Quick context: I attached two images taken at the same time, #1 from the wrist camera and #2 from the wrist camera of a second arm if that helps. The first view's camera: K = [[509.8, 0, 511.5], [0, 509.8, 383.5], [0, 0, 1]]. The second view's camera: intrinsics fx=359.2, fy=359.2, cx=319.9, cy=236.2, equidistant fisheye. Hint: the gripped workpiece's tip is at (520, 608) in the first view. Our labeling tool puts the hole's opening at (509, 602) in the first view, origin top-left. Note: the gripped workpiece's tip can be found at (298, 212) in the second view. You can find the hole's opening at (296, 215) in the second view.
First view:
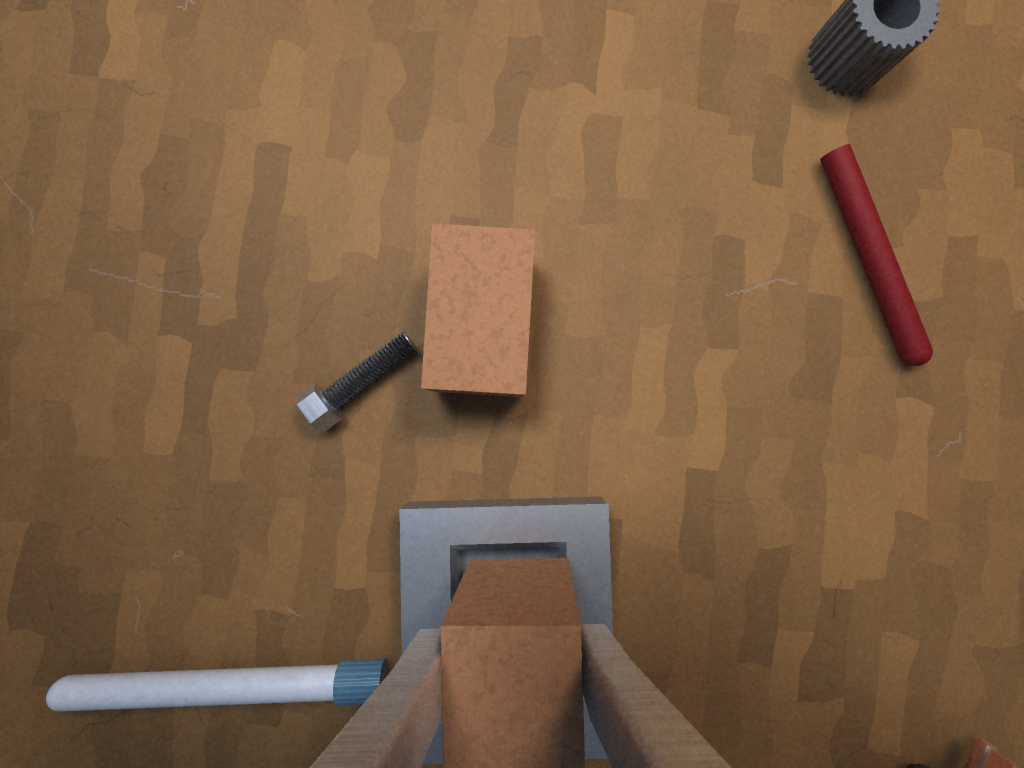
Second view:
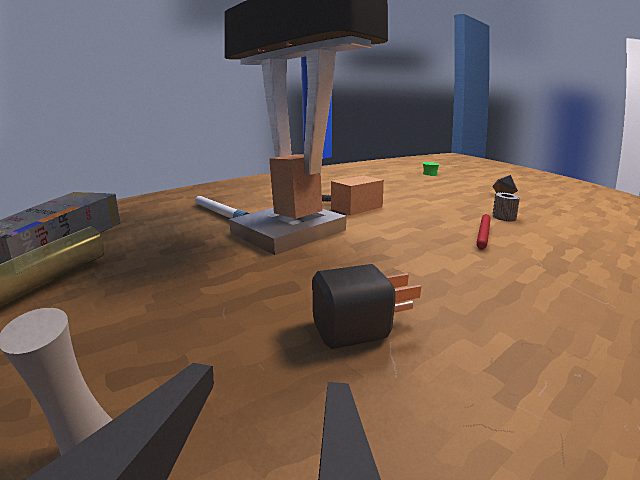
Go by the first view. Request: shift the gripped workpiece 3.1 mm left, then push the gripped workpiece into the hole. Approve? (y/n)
No. Swing the gripped workpiece's rear end 4° right, pivoting on its tip. Then make that move, and slide it straight in.
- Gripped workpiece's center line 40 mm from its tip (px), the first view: (513, 681)
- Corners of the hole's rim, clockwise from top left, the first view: (456, 551), (559, 548), (562, 654), (458, 657)
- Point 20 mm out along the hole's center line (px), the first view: (509, 631)
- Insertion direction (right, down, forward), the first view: [-0.01, 0.05, 1.00]
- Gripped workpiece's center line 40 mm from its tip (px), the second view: (294, 164)
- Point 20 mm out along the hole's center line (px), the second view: (295, 192)
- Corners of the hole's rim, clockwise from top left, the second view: (270, 215), (298, 207), (322, 215), (293, 223)
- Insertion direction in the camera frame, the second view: [0.01, 0.93, 0.36]
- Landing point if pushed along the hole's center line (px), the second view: (298, 216)
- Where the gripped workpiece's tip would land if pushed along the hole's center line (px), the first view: (520, 603)

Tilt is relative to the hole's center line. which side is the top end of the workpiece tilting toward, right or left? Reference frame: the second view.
left

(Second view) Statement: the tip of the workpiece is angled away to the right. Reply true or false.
true

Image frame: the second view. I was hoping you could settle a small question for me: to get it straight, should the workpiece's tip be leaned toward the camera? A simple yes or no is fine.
No

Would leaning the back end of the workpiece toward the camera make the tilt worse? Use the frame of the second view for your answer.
No
